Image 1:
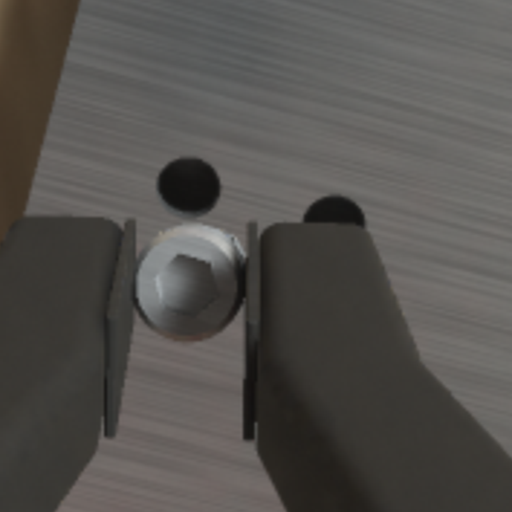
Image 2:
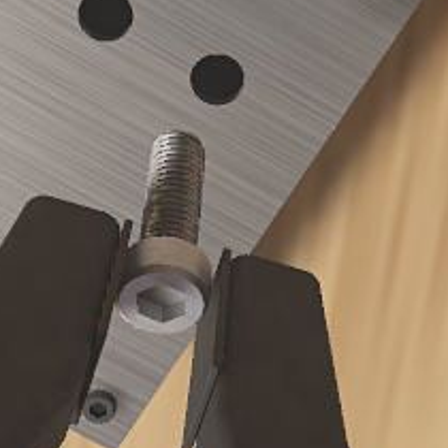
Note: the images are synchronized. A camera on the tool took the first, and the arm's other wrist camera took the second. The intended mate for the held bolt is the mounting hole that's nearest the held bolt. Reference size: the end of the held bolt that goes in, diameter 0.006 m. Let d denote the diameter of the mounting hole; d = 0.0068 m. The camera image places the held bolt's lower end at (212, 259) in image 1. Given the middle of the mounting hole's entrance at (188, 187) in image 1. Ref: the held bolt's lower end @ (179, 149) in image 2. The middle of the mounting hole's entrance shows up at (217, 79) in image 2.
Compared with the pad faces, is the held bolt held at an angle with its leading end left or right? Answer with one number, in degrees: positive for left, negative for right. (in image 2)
4
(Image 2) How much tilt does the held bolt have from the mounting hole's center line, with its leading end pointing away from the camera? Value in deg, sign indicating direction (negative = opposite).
-16
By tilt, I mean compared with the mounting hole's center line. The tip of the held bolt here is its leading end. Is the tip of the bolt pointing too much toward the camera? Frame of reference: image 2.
Yes
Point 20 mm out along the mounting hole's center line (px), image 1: (181, 254)
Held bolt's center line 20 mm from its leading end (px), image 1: (190, 281)
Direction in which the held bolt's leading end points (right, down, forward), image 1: [0.04, 0.02, 1.00]
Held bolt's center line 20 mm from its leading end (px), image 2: (164, 279)
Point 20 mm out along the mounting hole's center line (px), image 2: (208, 143)
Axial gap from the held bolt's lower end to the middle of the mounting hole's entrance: 2.26 cm
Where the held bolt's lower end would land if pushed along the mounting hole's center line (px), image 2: (192, 76)
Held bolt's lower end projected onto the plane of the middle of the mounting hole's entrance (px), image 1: (217, 183)
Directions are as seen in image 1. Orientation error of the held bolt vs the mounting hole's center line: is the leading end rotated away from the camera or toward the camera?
Away
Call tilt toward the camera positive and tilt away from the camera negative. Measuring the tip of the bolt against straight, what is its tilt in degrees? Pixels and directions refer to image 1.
-15°
